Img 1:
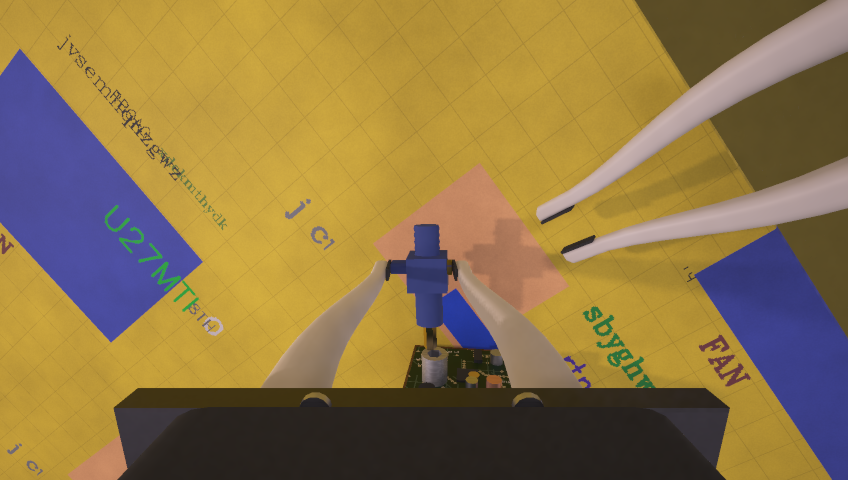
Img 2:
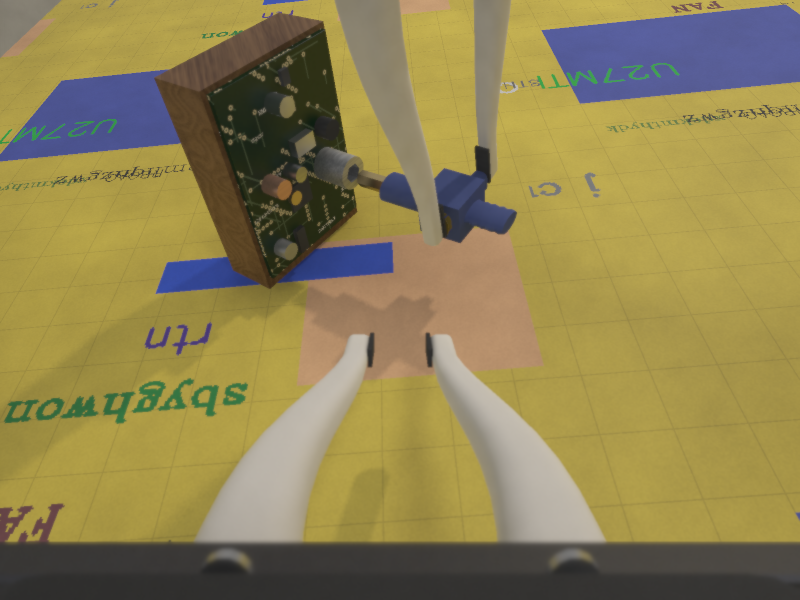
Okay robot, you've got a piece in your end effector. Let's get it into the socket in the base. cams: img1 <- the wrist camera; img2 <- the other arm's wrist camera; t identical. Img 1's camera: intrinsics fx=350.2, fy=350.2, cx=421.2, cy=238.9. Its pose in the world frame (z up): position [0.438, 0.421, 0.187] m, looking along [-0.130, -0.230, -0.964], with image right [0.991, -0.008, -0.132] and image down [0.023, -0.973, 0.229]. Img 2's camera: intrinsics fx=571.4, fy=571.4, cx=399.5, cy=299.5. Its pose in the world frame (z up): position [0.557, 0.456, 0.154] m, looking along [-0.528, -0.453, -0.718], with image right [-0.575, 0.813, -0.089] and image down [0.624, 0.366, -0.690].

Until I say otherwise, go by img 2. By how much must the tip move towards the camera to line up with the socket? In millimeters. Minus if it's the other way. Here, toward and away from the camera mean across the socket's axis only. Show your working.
Img 2: tip at (361, 177), socket at (353, 173)
Img 1: tip at (430, 347), socket at (434, 353)
Let g be the gap along the axis, d the offset away from img 2's camera, and s the offset downward in img 2
s ≈ 0.8 mm
In img 2 it looks 3.4 mm out along the axis: 0.81 g + 0.58 d = 3.4
In img 1 it looks -2.0 mm across the axis (right is positive): -0.67 d + 0.74 s = -2.0
Solving: g = 1.4 mm, d = 3.9 mm
So: 3.9
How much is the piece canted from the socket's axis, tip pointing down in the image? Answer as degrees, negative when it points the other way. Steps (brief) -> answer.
Tip at (361, 177)
50 mm back along its center line: (478, 213)
If it were straight, that would be at (476, 217)
The difference has a component of 4.6 px up in the image
At about 2.98 px/mm, that's 4.6 / 2.98 = 1.5 mm
Its rear end leans asin(1.5 / 50) = 2° that way, so its tip points down in the image
So: 2
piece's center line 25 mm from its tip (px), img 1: (428, 300)
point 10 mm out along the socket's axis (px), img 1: (434, 334)
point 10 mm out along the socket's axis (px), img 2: (374, 180)
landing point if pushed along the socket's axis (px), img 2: (358, 176)
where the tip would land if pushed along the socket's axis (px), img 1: (430, 349)
